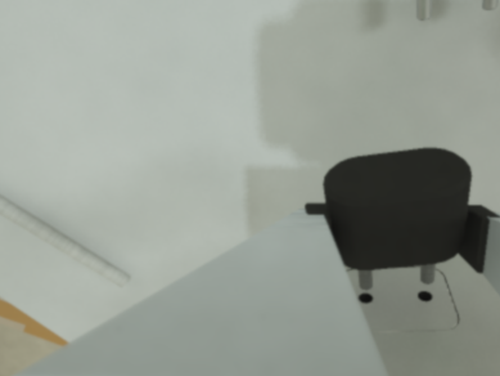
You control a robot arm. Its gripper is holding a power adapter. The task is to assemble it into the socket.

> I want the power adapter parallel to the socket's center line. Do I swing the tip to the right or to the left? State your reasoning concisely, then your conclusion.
Tip at [396, 282]
30 mm back along its center line: [395, 212]
If it were straight, that would be at [403, 204]
The difference has a component of 7.0 px to the left
At about 3.73 px/mm, that's 7.0 / 3.73 = 1.9 mm
Its tail end leans asin(1.9 / 30) = 4° that way, so its tip points to the right
Answer: Left
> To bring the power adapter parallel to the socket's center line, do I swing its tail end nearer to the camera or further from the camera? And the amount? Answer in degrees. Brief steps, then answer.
If it were straight, the power adapter would be seen about 46° from end-on
It's seen about 39° from end-on
Its tail end leans 46 - 39 = 7° nearer to the camera, so its tip points further from the camera
Answer: 7 deg further
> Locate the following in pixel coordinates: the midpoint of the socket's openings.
[395, 297]
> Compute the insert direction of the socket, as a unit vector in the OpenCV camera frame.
[0.07, 0.80, 0.60]
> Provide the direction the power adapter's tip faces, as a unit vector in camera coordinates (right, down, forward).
[0.16, 0.72, 0.68]
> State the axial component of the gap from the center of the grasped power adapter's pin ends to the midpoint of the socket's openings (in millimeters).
6.4
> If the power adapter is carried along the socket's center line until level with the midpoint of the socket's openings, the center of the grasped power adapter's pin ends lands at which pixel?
[395, 297]
